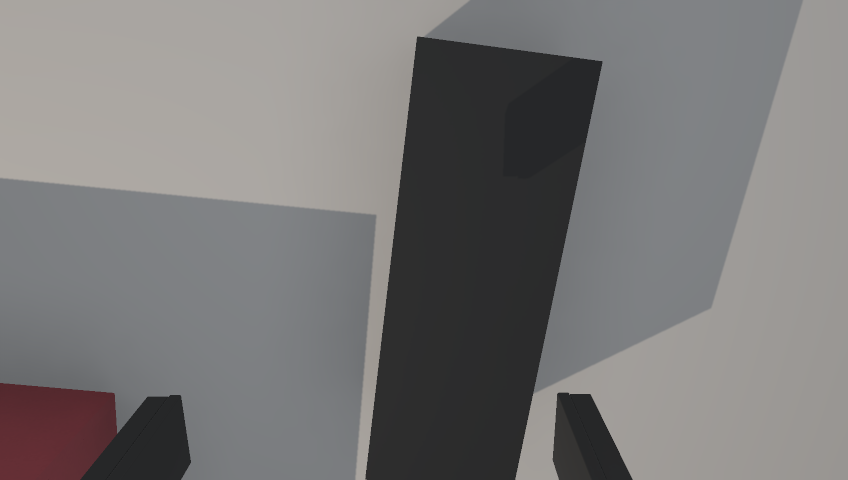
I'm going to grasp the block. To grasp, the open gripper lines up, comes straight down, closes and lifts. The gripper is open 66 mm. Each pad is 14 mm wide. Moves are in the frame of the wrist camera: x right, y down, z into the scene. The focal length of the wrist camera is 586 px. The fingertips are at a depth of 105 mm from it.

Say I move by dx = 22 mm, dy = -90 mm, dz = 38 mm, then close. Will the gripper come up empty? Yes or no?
Yes

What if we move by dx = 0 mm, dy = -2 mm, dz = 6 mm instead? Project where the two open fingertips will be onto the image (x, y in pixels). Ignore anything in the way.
(200, 406) and (546, 404)

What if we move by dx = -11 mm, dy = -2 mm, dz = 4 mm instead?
(133, 412) and (488, 410)

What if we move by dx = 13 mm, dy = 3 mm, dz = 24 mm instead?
(290, 407) and (589, 405)

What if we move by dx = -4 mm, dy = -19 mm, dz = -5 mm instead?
(151, 328) and (537, 326)
